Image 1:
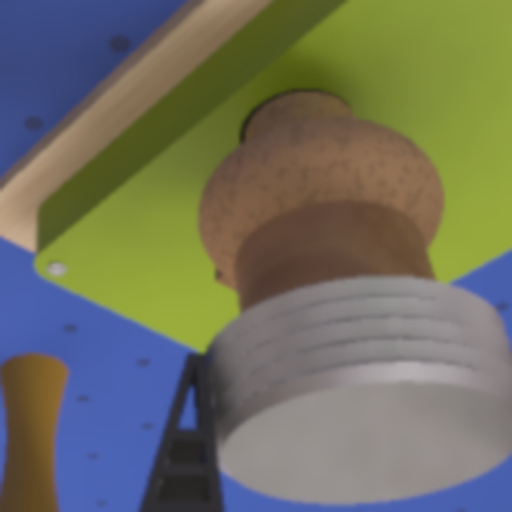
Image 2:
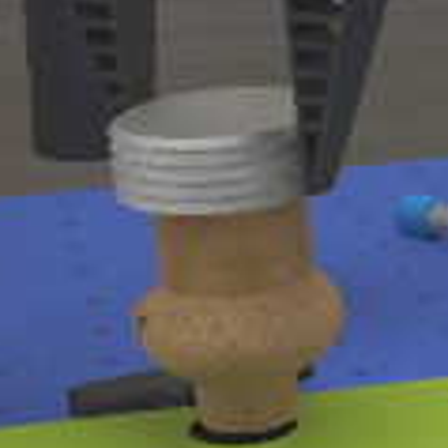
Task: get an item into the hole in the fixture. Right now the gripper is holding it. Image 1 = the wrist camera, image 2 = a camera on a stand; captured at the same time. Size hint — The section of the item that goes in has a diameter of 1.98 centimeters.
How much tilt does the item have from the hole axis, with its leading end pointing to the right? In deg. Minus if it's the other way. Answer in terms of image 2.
2
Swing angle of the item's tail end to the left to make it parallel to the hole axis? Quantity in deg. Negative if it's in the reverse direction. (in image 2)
-2
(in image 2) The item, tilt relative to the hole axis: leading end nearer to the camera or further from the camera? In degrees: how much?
Further, 2°
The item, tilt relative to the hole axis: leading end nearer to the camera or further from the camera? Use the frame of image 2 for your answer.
Further
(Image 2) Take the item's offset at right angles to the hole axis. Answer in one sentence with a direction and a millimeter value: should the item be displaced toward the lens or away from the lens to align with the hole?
It should be displaced 1.7 mm toward the lens.
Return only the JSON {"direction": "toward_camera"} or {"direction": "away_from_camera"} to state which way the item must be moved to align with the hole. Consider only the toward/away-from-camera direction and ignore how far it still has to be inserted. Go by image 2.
{"direction": "toward_camera"}
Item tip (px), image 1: (299, 129)
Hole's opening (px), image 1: (296, 131)
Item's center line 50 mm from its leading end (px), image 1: (352, 377)
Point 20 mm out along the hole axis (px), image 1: (316, 212)
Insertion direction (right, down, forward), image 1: [0.00, -0.73, 0.69]
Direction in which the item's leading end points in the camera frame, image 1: [0.01, -0.76, 0.65]
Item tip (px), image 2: (249, 415)
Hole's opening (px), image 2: (242, 426)
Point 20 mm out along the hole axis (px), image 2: (237, 327)
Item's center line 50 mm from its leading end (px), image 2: (226, 167)
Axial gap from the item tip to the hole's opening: 1.6 mm
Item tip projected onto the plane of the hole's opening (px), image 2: (249, 423)
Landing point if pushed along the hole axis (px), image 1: (297, 123)
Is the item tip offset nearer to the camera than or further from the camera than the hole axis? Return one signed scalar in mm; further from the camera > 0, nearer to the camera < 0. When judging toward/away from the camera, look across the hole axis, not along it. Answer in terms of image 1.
-2.1
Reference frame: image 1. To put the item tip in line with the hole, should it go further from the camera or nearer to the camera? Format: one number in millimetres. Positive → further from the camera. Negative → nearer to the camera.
2.1
